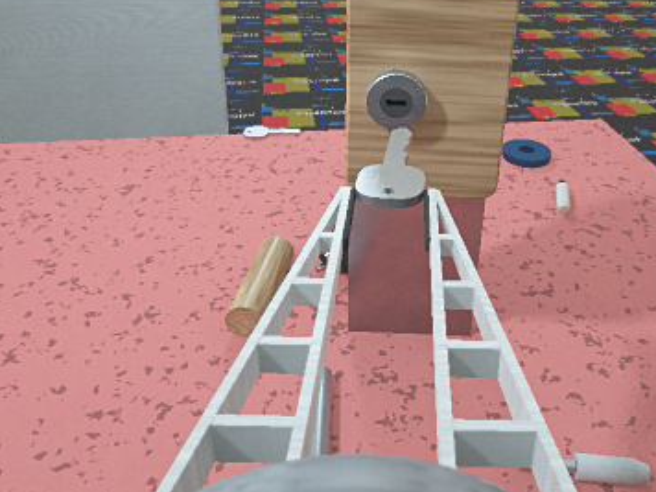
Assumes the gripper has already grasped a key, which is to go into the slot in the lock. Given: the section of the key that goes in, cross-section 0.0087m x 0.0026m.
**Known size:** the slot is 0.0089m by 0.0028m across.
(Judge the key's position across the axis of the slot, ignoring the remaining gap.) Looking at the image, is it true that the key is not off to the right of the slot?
No
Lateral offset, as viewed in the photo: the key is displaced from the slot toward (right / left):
Right
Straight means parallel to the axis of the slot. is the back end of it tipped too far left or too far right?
left
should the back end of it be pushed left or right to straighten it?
right
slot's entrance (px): (396, 103)
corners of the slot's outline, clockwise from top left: (386, 99), (406, 100), (406, 106), (386, 105)
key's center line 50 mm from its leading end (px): (388, 194)
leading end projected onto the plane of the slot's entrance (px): (403, 105)
